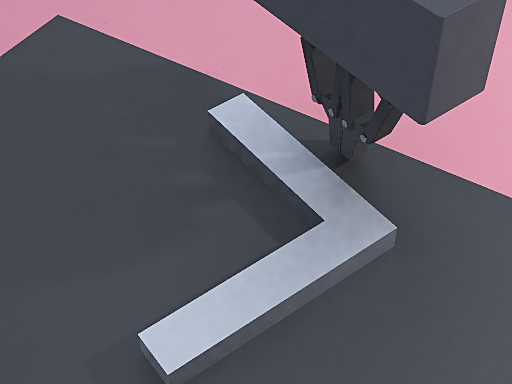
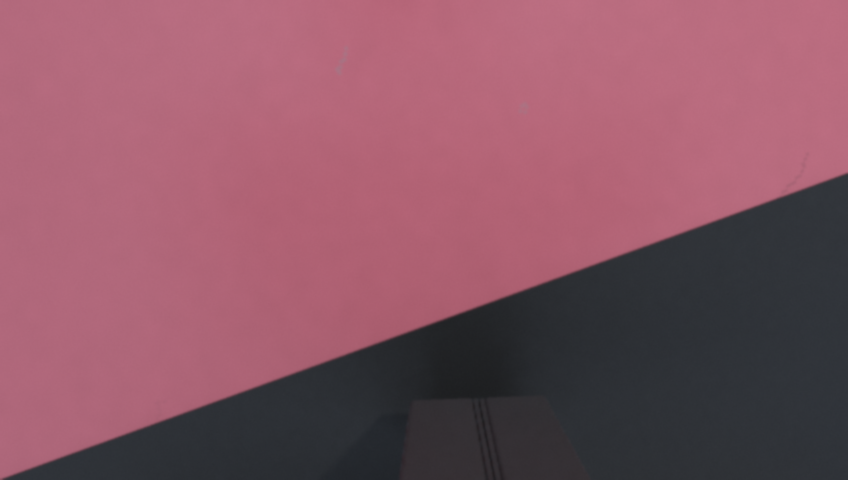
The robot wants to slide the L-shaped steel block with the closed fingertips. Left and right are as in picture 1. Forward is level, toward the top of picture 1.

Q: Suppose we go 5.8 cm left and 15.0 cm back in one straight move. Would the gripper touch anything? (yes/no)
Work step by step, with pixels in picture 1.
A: Path of the gripper's tip: (348, 147) to (247, 380)
Height above the table: 0.5 cm to 0.5 cm
After 2.2 cm, a finger hits the L-shaped steel block at (311, 153).
Answer: yes
